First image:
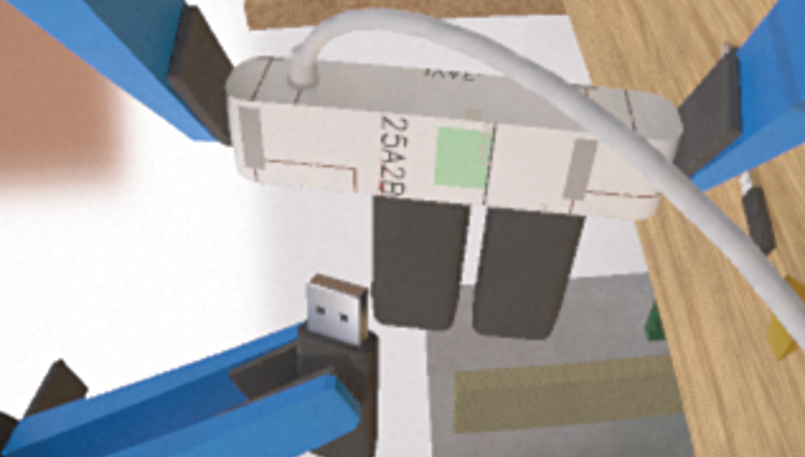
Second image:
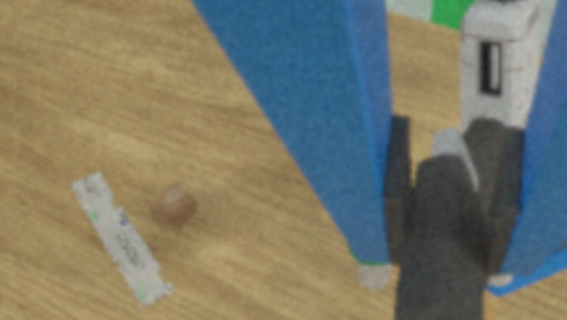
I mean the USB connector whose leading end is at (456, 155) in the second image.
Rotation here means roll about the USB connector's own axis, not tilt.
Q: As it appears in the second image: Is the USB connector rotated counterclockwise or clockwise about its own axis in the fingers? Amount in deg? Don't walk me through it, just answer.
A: 24° counterclockwise

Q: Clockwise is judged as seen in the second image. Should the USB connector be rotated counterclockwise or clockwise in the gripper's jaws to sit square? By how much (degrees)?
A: 24° clockwise

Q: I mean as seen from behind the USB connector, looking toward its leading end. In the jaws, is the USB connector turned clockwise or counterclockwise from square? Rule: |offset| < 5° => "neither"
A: Counterclockwise
